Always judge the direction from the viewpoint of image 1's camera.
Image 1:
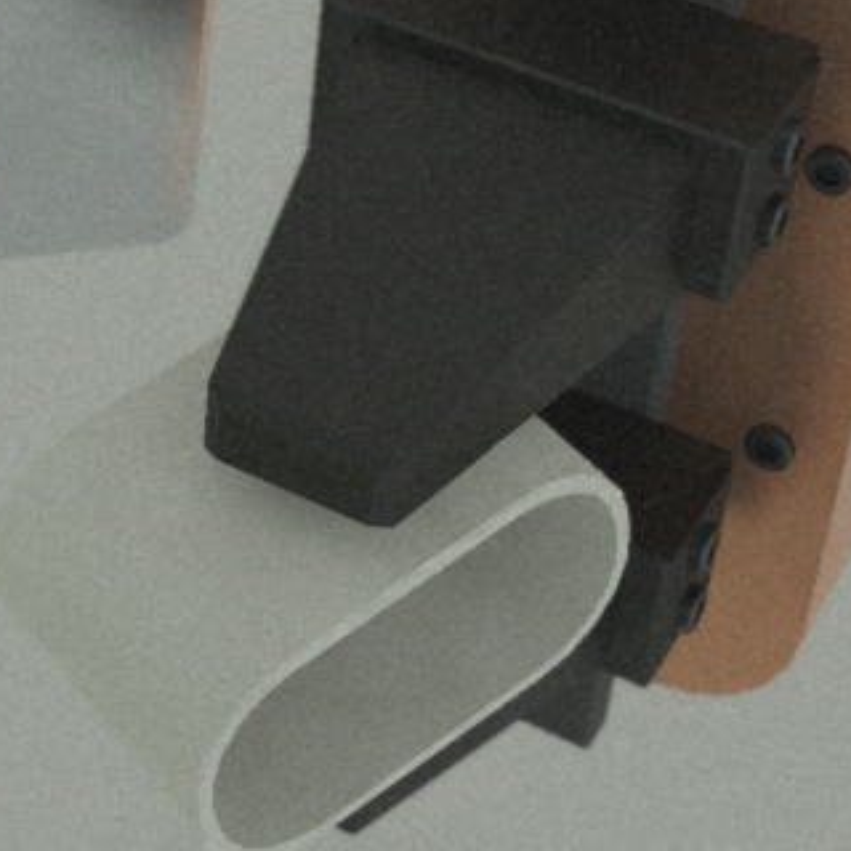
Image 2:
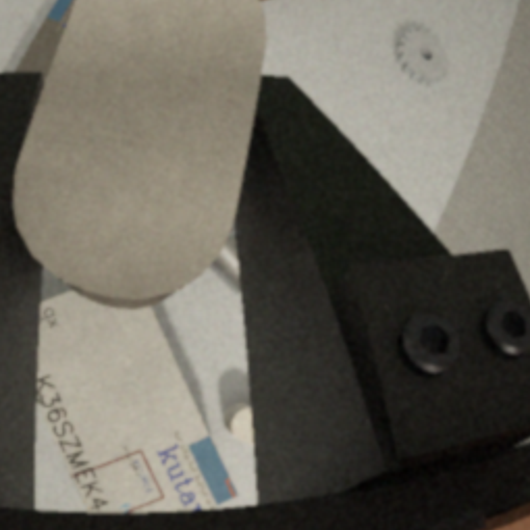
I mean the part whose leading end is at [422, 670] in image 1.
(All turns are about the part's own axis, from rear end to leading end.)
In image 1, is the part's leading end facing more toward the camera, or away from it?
Toward

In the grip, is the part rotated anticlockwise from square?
Yes

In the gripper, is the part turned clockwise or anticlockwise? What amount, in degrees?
Anticlockwise, 14°
